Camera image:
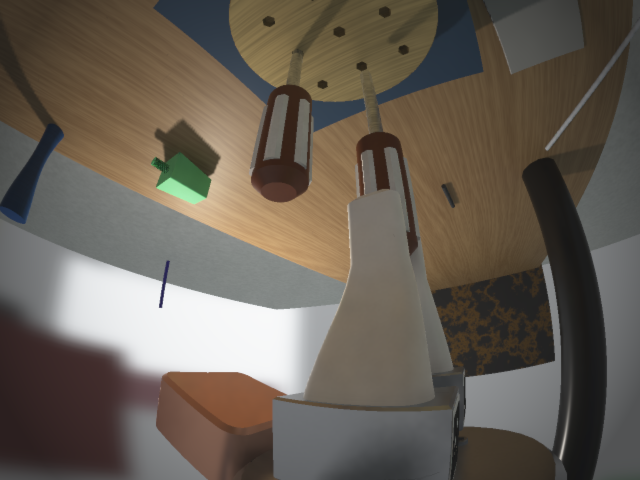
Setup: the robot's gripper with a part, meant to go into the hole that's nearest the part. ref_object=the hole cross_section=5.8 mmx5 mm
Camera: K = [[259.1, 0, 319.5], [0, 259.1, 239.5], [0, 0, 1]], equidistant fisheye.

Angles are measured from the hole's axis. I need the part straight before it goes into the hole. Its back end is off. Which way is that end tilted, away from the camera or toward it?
Away from the camera.

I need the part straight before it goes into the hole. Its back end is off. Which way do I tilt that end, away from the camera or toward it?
Toward the camera.

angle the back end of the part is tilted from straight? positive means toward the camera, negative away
-2.0°

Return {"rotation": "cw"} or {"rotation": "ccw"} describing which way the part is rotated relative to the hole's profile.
{"rotation": "cw"}

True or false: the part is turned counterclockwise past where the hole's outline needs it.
False

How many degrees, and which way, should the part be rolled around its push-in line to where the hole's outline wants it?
22.1° counterclockwise.

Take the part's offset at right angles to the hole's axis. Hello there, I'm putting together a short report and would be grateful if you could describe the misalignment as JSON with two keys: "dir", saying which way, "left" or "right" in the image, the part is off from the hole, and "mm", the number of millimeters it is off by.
{"dir": "right", "mm": 0.7}
